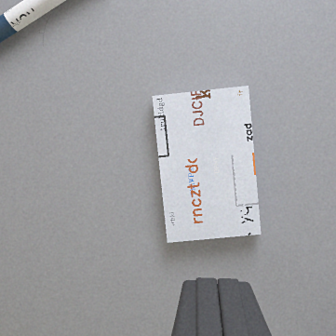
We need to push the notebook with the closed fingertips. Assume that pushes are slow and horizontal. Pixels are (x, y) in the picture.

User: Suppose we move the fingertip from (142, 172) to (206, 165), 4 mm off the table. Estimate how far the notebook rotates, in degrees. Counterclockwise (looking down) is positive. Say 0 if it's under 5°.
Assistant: 0
